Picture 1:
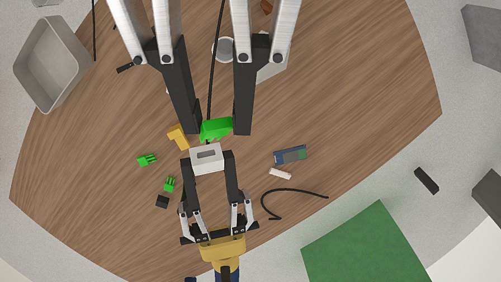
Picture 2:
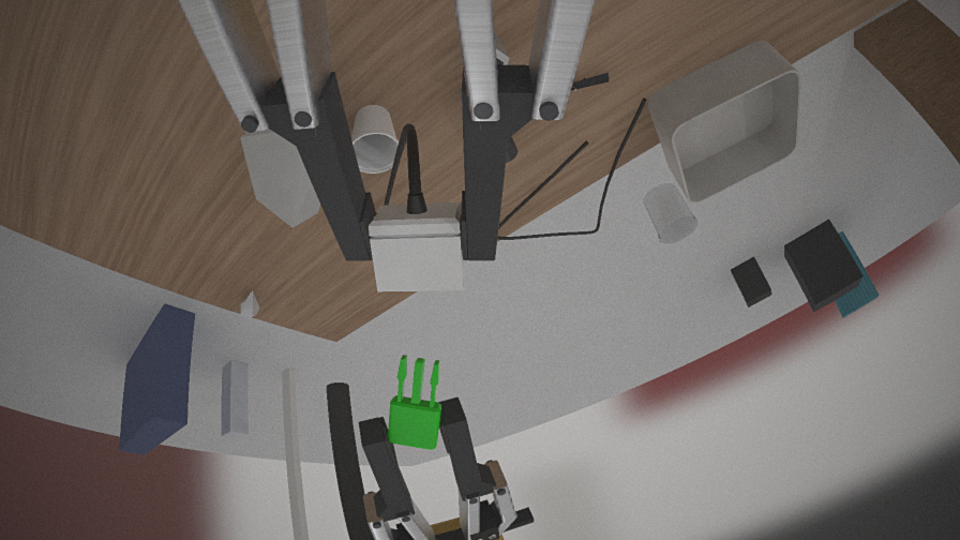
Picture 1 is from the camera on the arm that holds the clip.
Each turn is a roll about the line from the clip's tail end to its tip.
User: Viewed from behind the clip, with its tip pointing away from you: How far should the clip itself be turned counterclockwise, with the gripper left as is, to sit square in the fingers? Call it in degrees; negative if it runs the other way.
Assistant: -17.4

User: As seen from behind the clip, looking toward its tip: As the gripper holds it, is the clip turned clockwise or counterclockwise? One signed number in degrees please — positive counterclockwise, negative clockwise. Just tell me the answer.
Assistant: 17.4

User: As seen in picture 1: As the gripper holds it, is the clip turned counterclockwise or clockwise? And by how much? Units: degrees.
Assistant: 17.4 degrees counterclockwise

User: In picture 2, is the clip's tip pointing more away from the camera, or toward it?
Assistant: Toward

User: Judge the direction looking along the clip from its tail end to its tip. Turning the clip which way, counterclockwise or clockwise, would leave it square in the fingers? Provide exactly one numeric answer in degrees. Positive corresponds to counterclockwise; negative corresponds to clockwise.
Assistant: -17.4
